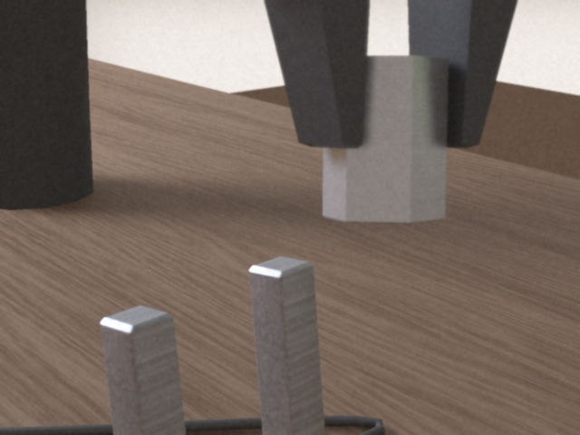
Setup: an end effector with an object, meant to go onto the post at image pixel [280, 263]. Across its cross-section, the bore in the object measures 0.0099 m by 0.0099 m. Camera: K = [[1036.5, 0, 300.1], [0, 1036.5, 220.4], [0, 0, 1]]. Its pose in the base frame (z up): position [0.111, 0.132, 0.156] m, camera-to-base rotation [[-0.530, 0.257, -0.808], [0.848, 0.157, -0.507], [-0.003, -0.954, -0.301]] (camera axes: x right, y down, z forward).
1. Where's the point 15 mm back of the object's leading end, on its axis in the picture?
(384, 133)
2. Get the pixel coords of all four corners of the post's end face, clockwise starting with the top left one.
(252, 265), (280, 256), (309, 261), (281, 272)
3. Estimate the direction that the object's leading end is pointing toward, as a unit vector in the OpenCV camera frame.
[-0.01, 1.00, 0.09]
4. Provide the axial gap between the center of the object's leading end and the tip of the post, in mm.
12.5
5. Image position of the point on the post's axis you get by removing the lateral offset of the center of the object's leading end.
(276, 202)
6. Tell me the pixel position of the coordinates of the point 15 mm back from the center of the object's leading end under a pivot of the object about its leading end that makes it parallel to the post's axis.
(378, 135)
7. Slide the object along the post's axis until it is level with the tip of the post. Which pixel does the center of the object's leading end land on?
(386, 285)
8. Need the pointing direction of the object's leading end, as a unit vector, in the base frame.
[0.18, 0.10, -0.98]
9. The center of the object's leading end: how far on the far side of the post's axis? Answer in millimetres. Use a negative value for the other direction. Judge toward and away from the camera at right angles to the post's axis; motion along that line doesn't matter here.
-18.5
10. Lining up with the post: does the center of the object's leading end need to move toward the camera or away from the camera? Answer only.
Away
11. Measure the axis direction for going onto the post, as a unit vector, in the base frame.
[0.02, 0.09, -1.00]
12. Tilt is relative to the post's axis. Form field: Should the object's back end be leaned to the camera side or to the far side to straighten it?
The back end should be leaned 9° to the camera side.
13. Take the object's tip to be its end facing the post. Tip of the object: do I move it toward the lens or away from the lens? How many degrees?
Away from the lens, 9°
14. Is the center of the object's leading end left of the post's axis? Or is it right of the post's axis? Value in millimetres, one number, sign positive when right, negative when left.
19.7
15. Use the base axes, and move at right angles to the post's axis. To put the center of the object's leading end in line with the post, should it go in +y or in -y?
-y
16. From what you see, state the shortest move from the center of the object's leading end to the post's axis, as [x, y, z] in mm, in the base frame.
[-5.5, -26.4, -2.5]
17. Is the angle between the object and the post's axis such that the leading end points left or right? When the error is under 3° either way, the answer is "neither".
Left
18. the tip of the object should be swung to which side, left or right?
right
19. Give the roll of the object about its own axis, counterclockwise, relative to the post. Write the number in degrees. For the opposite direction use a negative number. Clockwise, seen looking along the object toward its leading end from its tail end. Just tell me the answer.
4
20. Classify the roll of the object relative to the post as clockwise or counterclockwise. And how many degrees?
4° counterclockwise
